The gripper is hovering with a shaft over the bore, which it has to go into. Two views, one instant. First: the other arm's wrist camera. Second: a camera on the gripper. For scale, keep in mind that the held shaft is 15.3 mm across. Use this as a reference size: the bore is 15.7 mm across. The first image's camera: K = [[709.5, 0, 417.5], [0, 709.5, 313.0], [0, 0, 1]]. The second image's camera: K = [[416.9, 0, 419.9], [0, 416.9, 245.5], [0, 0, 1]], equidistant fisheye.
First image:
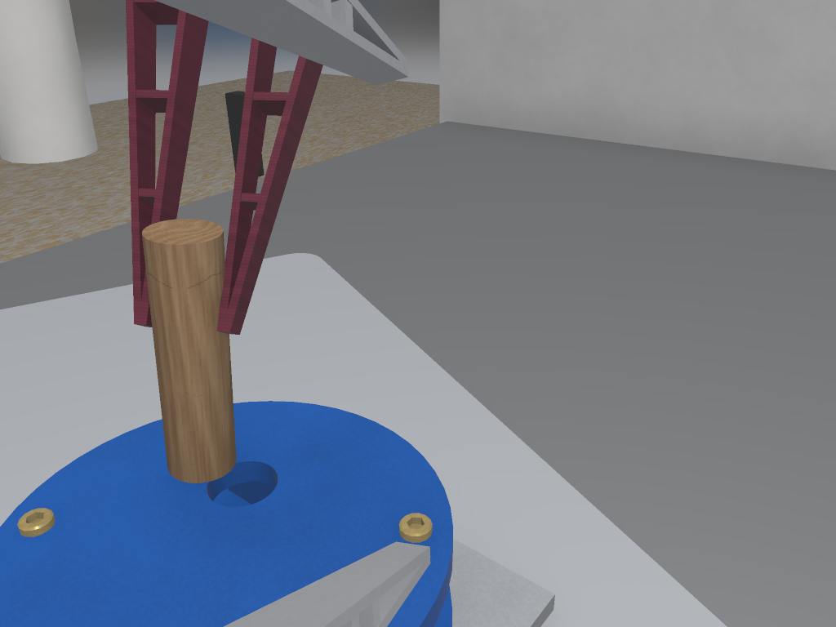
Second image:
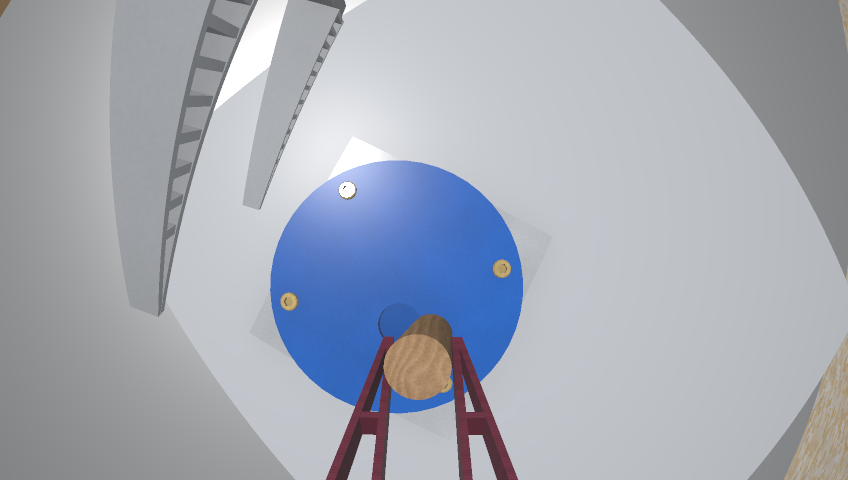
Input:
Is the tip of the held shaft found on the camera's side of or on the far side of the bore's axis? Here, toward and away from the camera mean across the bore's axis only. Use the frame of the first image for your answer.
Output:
Far side

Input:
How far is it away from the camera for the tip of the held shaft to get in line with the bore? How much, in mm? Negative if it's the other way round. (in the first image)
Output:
-8.8
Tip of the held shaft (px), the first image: (202, 461)
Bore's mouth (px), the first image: (242, 483)
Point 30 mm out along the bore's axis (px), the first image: (224, 368)
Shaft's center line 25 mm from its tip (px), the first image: (194, 368)
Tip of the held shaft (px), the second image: (431, 335)
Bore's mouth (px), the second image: (399, 324)
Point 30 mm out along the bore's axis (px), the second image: (393, 332)
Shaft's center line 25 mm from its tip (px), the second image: (426, 346)
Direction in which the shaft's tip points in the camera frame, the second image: [0.08, 0.08, 0.99]
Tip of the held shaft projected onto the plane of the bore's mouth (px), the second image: (431, 334)
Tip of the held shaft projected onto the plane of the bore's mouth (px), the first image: (203, 467)

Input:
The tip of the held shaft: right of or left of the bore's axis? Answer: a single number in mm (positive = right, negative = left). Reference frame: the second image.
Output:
11.3

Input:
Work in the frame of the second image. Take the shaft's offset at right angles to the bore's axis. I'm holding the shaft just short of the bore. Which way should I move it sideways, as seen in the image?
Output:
Left.
